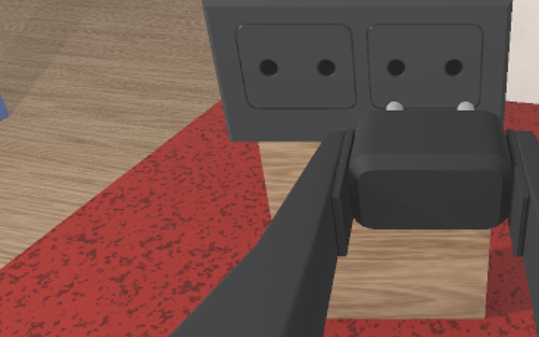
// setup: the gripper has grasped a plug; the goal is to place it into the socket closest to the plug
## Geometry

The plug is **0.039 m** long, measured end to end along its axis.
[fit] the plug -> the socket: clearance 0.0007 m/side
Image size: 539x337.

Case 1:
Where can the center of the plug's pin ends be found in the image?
[430, 107]
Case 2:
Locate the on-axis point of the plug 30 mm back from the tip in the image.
[430, 174]
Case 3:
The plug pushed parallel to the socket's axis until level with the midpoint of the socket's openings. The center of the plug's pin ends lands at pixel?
[430, 58]
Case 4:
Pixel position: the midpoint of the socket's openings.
[425, 68]
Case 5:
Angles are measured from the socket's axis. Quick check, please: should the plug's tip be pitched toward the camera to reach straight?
No
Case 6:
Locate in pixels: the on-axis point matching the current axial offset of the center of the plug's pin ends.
[424, 119]
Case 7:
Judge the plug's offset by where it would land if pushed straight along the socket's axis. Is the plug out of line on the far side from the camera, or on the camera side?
On the camera side, 3.5 mm.
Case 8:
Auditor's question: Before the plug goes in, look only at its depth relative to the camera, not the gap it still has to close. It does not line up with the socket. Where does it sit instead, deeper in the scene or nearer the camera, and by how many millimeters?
Nearer the camera, 3.5 mm
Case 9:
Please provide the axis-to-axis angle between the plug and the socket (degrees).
3°
